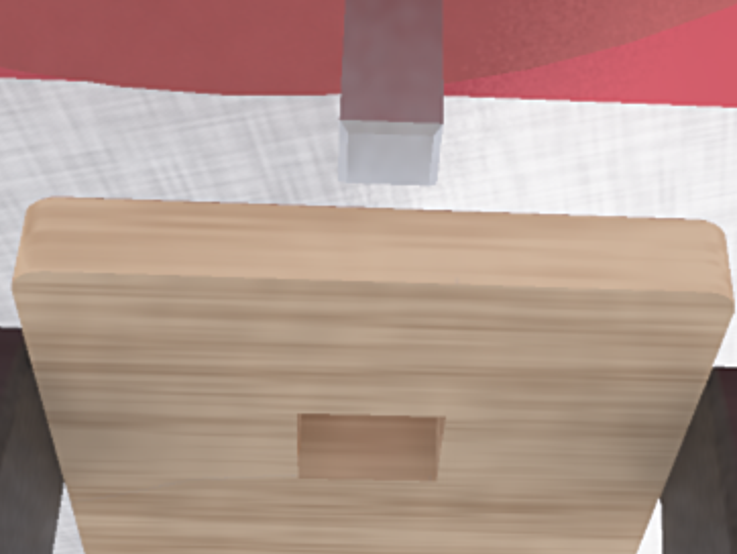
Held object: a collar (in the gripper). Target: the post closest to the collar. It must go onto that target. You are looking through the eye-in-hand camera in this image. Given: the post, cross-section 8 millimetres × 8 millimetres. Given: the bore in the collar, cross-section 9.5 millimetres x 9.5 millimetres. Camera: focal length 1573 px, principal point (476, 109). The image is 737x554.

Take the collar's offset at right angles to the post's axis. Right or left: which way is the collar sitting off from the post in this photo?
left
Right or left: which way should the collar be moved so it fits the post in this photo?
right
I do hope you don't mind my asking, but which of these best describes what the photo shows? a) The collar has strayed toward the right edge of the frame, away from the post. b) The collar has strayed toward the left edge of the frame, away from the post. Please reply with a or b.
b
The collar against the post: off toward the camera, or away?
toward the camera
